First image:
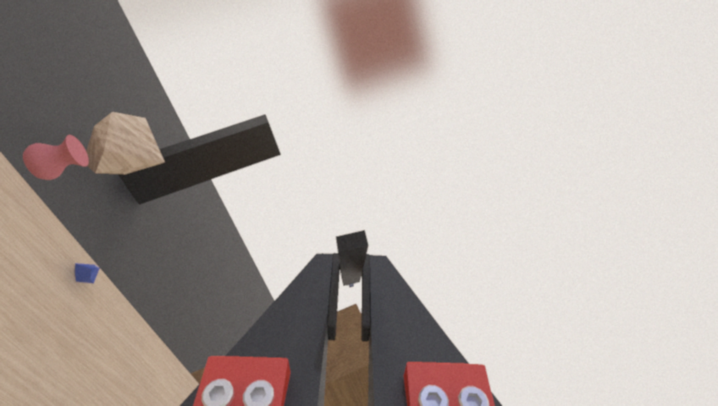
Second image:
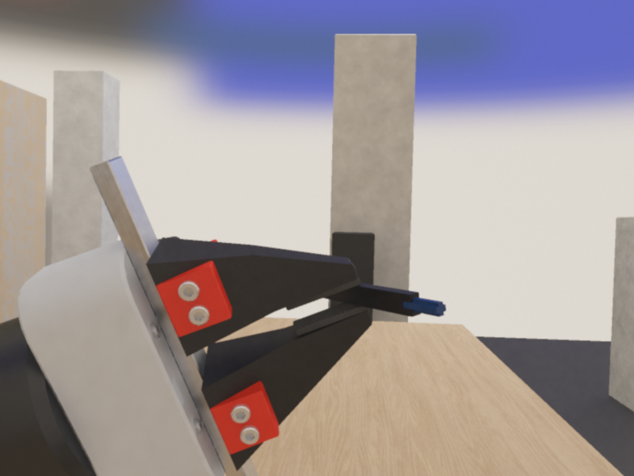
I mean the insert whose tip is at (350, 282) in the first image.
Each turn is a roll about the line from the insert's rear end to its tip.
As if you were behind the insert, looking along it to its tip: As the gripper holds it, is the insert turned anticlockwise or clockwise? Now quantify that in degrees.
Anticlockwise, 15°
